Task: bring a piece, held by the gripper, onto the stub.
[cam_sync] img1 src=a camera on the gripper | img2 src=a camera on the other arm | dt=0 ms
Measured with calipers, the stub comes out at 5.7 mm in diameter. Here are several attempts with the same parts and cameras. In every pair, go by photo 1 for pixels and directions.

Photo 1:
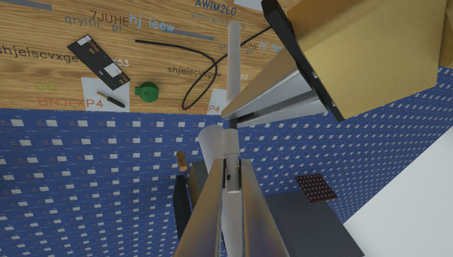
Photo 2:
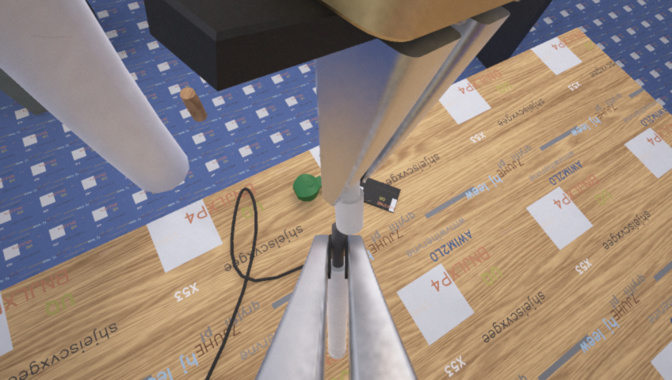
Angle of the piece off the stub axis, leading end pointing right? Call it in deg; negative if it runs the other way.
-4
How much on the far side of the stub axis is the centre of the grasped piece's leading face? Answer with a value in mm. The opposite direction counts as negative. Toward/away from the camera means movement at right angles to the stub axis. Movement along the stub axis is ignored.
-4.1
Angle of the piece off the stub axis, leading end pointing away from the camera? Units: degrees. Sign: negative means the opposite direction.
0
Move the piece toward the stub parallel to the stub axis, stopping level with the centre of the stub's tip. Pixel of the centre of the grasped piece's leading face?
(230, 129)

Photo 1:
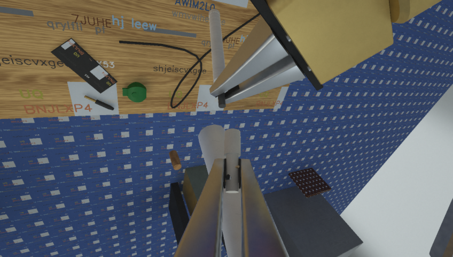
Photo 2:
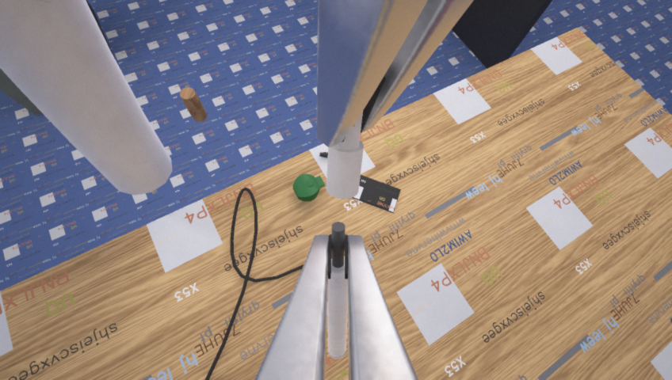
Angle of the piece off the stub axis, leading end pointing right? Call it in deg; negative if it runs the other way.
6
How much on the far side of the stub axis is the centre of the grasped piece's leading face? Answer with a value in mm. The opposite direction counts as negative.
-5.9
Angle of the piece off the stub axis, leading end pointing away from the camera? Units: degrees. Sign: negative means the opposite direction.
0
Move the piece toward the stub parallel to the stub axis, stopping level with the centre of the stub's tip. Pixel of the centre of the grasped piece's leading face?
(229, 101)

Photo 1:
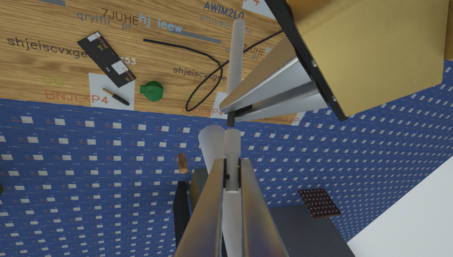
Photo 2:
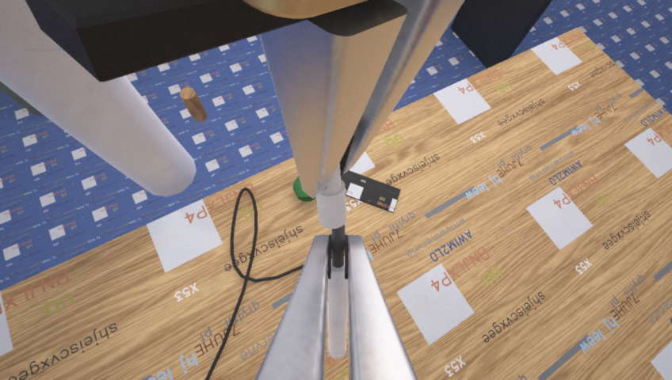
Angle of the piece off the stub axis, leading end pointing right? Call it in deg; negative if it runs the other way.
-3
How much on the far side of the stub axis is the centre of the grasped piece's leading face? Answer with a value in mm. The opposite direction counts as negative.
1.3
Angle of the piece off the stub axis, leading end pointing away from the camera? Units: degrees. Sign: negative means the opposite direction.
-1
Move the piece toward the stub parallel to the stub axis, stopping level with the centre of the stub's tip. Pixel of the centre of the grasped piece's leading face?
(233, 126)

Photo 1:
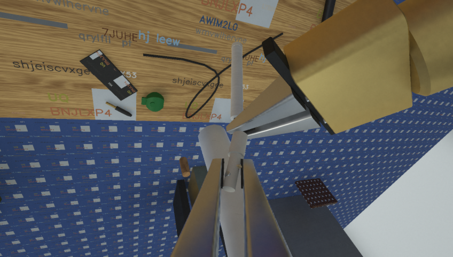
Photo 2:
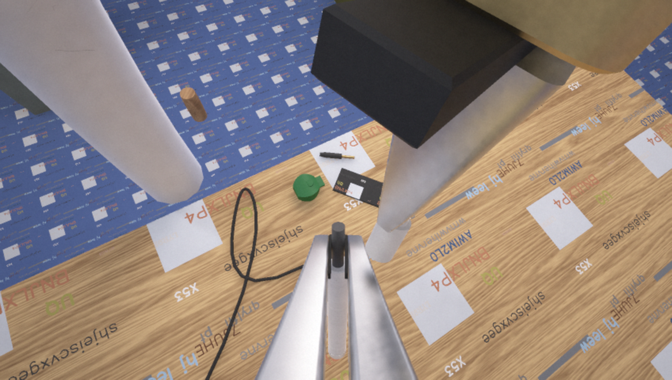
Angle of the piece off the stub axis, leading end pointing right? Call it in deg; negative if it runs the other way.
10
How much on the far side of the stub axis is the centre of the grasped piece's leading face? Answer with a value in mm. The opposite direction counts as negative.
-21.1
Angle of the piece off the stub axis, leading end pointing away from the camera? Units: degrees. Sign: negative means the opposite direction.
12
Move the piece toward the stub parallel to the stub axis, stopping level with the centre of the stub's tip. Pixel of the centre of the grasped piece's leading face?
(240, 133)

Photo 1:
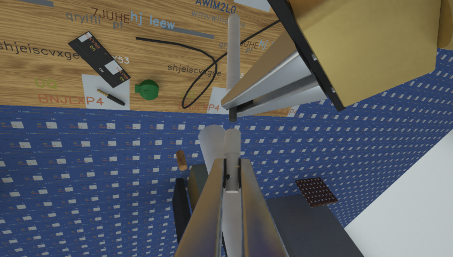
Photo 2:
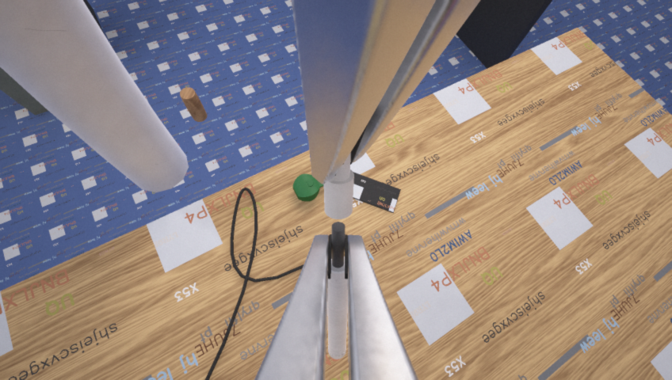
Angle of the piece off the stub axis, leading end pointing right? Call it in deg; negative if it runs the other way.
0
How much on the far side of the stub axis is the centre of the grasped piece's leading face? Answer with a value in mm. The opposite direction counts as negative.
0.0
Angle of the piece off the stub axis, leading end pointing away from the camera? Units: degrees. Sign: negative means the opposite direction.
0
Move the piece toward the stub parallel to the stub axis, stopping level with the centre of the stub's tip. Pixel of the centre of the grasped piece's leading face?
(232, 120)
